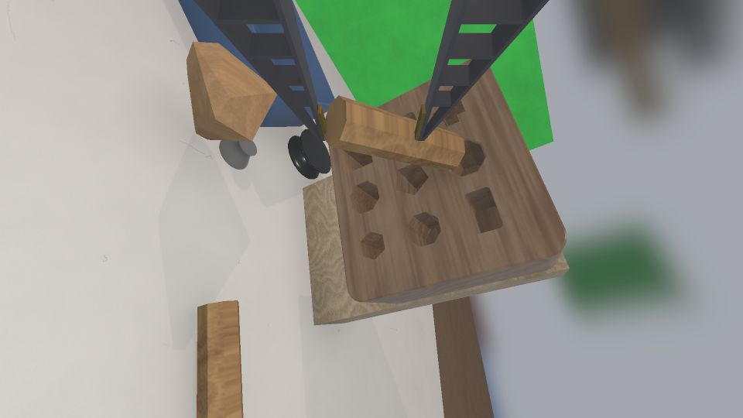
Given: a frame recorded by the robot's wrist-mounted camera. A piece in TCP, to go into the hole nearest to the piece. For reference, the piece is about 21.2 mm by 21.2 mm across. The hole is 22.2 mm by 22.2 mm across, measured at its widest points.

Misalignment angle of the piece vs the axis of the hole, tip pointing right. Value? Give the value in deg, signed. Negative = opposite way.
29

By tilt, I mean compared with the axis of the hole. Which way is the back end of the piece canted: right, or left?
It's canted left.

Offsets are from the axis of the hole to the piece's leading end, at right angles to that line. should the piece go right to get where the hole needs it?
yes

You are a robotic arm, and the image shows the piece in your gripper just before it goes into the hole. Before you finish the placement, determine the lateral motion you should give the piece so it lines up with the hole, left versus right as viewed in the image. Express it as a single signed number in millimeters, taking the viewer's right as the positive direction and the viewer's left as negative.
+5.8 mm

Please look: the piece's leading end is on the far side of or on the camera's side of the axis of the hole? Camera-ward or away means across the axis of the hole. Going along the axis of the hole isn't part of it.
Far side

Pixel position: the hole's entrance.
(464,157)

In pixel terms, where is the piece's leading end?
(449,152)

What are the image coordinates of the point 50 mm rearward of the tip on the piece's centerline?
(382,134)

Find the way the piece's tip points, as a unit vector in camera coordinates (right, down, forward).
[0.82, 0.07, 0.56]

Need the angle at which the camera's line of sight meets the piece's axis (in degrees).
43°

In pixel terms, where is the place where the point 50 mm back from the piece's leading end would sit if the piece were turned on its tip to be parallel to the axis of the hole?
(423,102)

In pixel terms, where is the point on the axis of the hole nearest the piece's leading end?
(461,152)

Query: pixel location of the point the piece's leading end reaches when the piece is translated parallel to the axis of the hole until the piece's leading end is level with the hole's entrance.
(452,156)
